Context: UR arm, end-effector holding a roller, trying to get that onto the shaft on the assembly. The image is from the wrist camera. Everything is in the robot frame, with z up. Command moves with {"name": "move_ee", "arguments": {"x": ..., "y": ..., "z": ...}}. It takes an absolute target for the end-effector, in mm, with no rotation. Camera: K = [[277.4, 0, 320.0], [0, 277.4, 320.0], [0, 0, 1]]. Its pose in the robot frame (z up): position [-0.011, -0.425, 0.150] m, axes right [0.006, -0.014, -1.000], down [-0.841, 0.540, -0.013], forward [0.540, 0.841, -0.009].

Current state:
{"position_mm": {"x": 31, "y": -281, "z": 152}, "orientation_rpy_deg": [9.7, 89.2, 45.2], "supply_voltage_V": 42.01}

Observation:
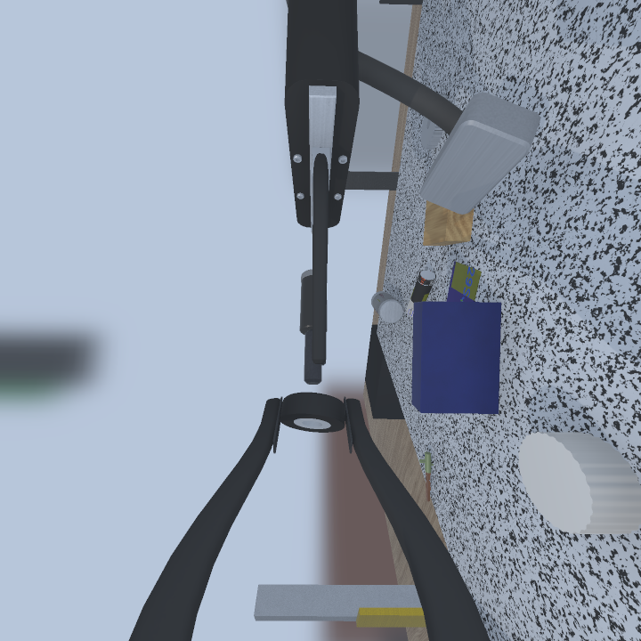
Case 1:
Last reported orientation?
[9.7, 89.2, 45.2]
